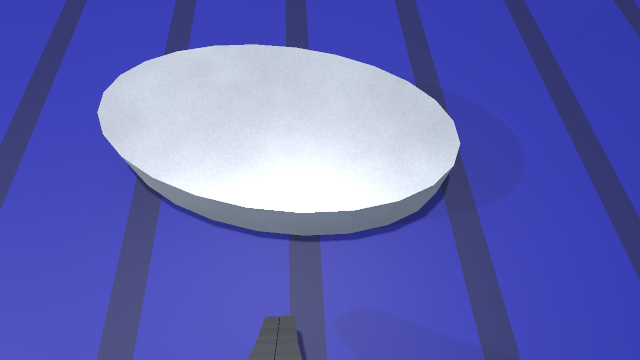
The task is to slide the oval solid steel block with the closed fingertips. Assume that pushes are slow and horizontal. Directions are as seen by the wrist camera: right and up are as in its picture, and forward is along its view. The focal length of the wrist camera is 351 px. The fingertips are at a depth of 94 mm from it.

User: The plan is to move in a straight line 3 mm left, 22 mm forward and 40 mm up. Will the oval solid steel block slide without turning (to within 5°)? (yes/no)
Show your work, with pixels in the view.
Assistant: The push goes from (280, 321) to (279, 174).
In the view, it goes mostly up.
The center of mass is at (277, 133). Projected to the push's height, it's at (276, 128).
The push's line passes through the center of mass.
Pushing up, through the center of mass, slides it with almost no turn.
Answer: yes
